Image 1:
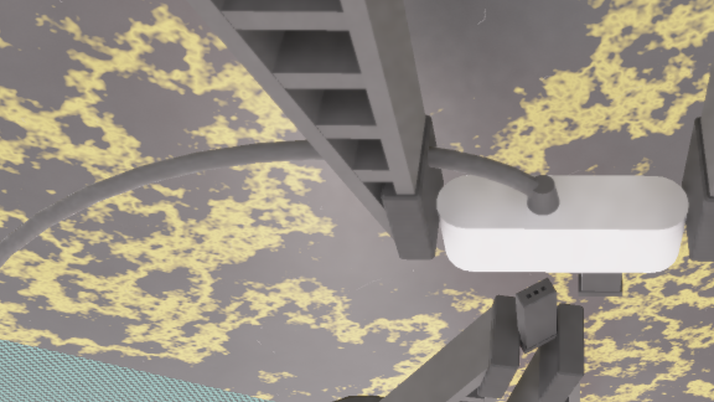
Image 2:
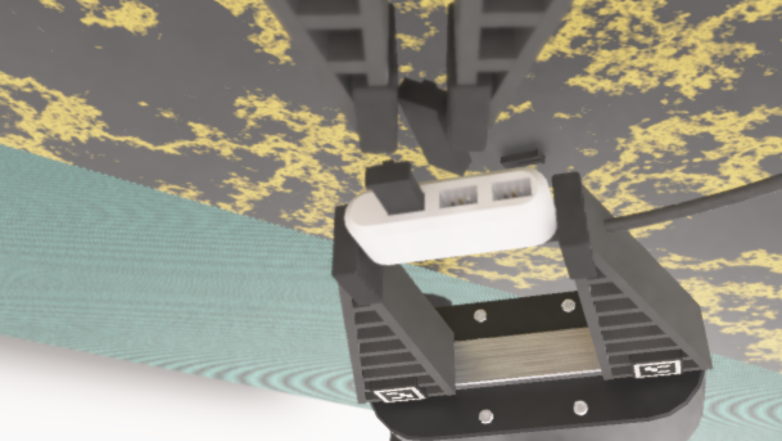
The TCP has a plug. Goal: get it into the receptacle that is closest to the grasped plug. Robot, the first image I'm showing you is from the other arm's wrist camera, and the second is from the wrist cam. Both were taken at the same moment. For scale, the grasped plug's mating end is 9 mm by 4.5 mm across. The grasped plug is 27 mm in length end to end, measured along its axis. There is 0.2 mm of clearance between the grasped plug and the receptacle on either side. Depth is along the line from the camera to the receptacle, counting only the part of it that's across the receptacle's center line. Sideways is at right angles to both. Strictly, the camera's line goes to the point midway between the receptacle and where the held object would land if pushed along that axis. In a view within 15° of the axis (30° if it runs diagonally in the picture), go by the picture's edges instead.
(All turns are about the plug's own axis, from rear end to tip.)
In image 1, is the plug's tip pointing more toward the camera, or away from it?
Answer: Toward
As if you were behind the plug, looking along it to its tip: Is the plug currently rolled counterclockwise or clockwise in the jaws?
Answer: Clockwise
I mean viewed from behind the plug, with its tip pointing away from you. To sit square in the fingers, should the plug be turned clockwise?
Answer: No
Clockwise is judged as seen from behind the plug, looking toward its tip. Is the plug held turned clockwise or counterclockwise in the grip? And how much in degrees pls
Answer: 31.2° clockwise
